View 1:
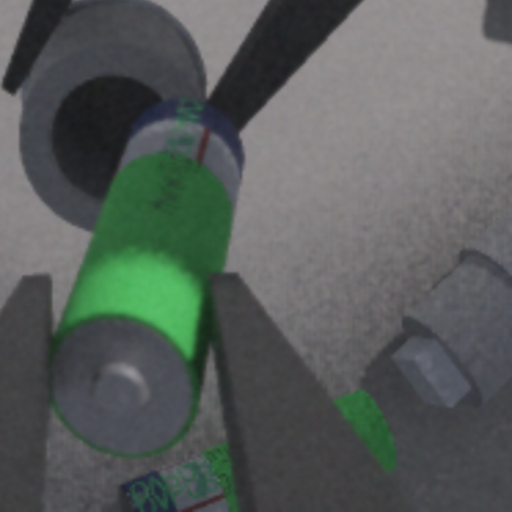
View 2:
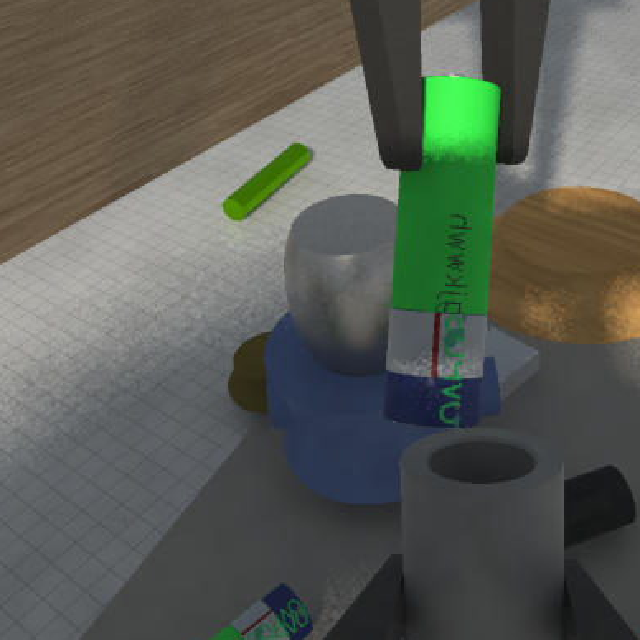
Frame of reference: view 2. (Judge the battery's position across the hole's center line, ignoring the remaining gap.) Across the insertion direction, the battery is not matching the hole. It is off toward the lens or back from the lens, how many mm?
Toward the lens, 5.0 mm.
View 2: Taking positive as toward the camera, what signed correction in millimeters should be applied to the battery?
-5.0 mm
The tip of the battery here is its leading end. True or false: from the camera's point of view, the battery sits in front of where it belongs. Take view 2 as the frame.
True
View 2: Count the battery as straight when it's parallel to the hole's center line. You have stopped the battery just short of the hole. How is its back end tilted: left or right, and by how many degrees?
Right, 5°
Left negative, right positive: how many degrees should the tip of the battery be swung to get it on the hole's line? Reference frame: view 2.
5°
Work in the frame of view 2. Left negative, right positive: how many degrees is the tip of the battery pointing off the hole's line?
-5°
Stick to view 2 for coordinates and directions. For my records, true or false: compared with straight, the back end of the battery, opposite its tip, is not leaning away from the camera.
False
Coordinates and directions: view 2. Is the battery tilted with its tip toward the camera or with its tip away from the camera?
It's tilted 12° with its tip toward the camera.
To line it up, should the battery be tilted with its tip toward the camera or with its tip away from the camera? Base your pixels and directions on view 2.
Tilt it 12° with its tip away from the camera.
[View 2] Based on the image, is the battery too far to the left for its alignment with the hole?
Yes
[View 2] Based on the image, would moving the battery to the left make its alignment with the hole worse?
Yes
